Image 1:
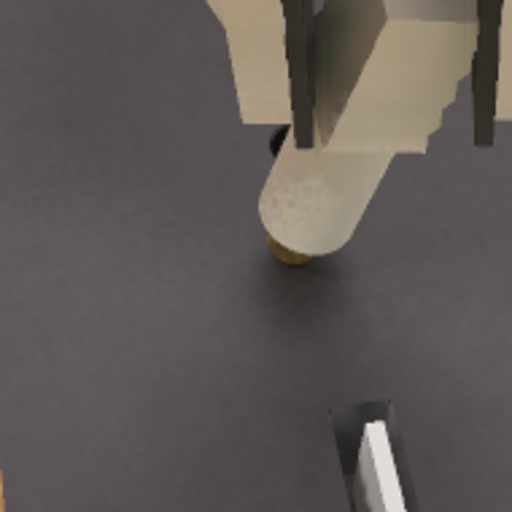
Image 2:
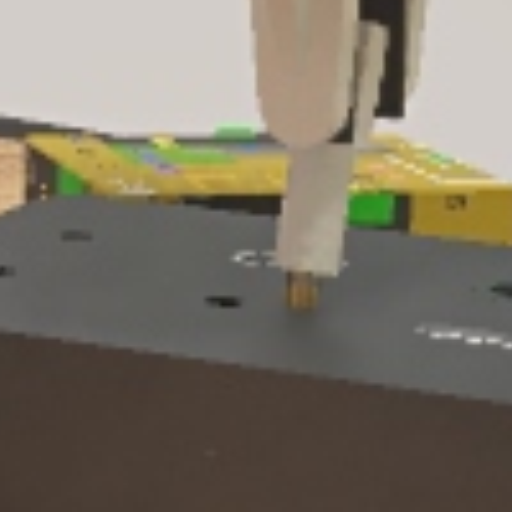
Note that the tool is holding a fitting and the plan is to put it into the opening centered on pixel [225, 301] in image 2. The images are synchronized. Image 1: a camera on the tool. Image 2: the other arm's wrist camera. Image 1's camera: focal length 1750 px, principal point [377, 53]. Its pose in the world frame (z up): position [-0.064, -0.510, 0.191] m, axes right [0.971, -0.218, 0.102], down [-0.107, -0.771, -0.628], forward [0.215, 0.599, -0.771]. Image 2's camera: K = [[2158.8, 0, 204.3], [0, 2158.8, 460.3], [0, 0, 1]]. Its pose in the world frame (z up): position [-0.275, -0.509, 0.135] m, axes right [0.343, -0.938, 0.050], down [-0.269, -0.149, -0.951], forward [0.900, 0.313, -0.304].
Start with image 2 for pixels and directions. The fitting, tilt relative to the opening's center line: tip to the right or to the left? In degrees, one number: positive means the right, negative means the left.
-5
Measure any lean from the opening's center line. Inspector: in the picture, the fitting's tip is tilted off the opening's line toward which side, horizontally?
Left
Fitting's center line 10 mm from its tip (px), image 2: [312, 223]
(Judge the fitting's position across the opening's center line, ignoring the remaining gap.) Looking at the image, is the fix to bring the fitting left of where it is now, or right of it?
The fix is to bring it left.
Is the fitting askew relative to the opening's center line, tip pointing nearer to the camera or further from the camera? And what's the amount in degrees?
Nearer, 10°
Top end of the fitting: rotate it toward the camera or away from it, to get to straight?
Toward
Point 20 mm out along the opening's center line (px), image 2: [234, 132]
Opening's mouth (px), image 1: [298, 144]
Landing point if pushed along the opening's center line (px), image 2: [298, 316]
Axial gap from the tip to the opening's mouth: 0.001 m
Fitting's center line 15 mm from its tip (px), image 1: [345, 132]
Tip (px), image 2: [299, 309]
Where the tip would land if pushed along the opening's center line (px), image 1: [290, 250]
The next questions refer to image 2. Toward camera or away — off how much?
5 mm toward the camera.
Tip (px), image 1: [291, 244]
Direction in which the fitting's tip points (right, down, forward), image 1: [-0.29, 0.61, 0.74]
